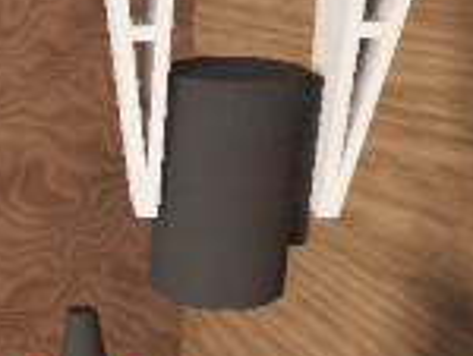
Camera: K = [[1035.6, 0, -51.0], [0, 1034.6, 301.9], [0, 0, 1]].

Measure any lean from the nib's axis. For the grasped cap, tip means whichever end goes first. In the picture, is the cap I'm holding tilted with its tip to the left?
Yes
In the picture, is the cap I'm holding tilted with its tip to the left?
Yes
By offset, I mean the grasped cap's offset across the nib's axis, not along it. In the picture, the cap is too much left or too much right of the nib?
Too much right
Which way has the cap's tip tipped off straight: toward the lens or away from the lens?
Away from the lens, by 4°.
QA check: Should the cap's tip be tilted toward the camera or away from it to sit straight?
The tip should be tilted 4° toward the camera.
